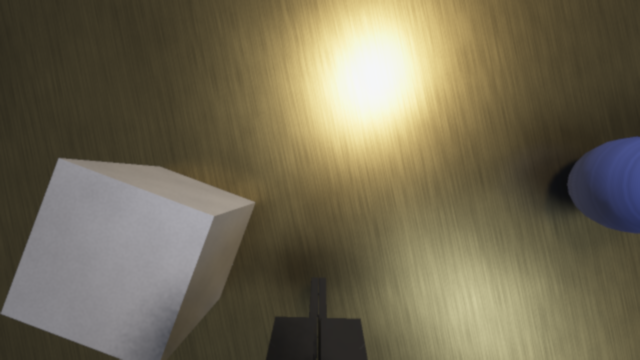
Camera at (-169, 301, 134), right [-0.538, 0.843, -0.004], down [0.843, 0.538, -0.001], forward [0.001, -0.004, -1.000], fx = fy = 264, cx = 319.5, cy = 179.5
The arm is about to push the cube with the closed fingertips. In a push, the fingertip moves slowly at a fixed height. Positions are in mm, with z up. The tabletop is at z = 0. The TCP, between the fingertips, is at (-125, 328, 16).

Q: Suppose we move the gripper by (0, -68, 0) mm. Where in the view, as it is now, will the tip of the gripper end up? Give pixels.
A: (190, 214)

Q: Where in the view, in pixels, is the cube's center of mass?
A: (158, 244)

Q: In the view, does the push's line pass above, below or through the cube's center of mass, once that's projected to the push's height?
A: Above it

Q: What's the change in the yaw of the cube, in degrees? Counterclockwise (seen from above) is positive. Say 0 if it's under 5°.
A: 19
